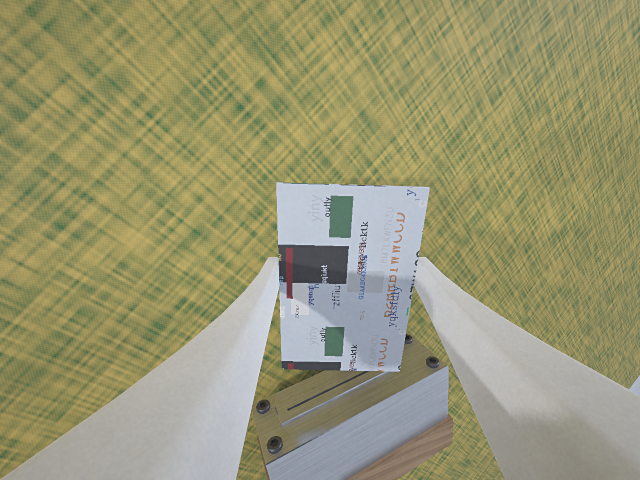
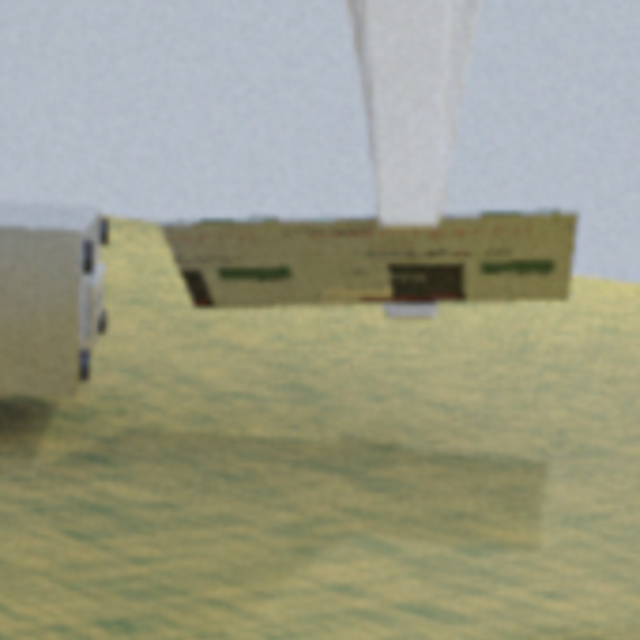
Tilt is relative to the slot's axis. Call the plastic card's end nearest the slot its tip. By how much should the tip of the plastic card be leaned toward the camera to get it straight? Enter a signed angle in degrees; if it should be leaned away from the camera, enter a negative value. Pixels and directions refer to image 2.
8°

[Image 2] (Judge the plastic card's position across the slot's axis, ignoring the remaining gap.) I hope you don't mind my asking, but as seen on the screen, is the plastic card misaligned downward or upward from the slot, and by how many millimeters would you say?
Upward, 7.7 mm

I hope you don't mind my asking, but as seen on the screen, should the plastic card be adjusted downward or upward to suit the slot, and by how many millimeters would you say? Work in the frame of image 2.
Downward, 7.7 mm

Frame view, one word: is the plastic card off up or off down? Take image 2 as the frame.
up

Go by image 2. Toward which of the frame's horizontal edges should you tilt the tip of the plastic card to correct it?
Toward the top edge

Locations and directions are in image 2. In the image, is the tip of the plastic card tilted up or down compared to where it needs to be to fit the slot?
down
